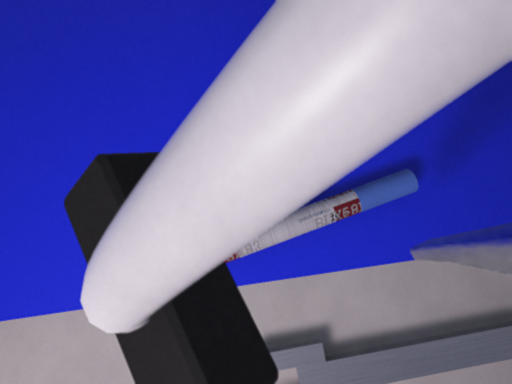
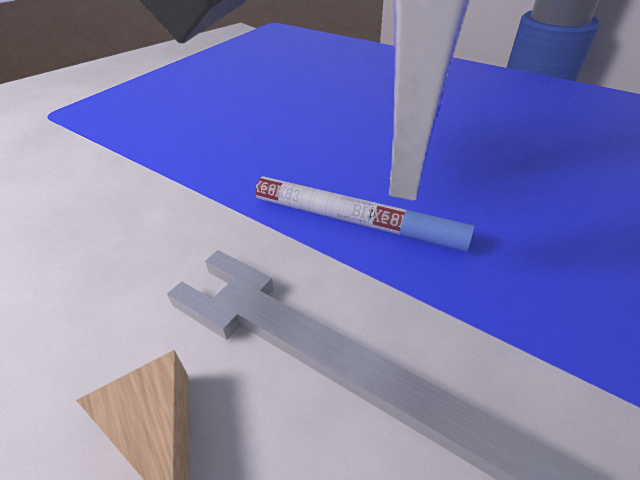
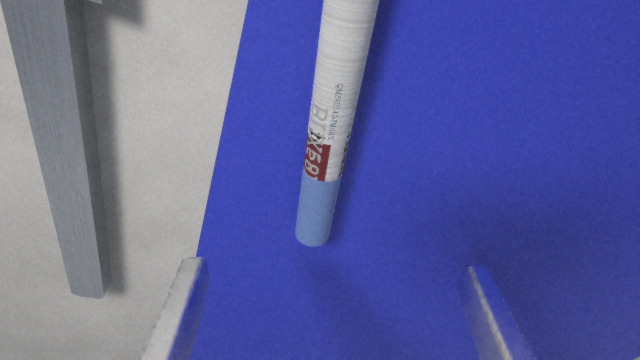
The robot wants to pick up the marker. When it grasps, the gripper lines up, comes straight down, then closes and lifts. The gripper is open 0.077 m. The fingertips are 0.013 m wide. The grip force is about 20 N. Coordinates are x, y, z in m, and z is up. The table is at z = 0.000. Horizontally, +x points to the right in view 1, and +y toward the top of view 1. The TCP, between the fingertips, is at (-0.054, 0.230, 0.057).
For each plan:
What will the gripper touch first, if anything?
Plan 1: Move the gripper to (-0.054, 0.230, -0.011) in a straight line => The table
